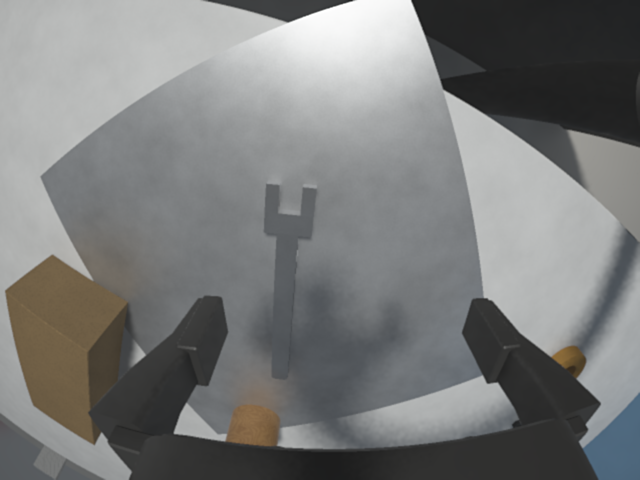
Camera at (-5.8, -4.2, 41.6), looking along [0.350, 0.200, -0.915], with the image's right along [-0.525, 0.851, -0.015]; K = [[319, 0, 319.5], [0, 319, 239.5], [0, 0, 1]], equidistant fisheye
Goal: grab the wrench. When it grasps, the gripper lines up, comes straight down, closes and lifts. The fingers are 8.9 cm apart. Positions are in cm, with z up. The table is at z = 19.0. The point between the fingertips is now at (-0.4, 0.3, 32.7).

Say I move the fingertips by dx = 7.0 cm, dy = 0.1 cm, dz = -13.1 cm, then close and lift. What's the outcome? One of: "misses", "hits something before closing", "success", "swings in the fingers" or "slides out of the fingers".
success

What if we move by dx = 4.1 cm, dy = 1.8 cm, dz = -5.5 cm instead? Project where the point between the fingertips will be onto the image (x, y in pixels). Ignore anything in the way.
(328, 321)

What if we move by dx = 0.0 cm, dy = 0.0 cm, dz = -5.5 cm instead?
(342, 251)

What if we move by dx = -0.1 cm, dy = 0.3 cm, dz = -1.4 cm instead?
(354, 300)

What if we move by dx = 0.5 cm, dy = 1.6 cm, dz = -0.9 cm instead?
(375, 329)

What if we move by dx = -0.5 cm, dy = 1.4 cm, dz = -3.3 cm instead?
(376, 277)

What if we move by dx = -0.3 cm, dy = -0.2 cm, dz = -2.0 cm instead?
(347, 280)

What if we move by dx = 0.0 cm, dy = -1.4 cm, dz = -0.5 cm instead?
(316, 295)

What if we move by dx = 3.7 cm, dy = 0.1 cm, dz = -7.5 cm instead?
(308, 284)
